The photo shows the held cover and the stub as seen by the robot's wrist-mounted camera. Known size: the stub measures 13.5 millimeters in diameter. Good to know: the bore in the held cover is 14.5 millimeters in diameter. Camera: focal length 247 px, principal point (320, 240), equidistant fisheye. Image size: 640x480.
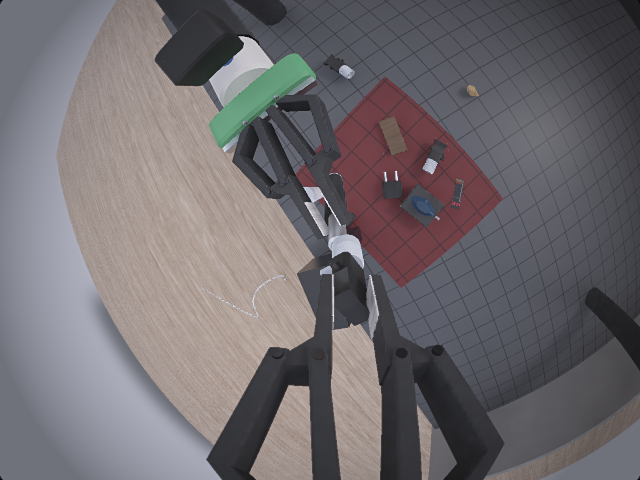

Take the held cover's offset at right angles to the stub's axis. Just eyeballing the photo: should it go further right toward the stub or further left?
It should go further left.
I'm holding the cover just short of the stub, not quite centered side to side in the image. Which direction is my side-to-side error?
Rightward.
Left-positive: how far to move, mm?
5.2 mm
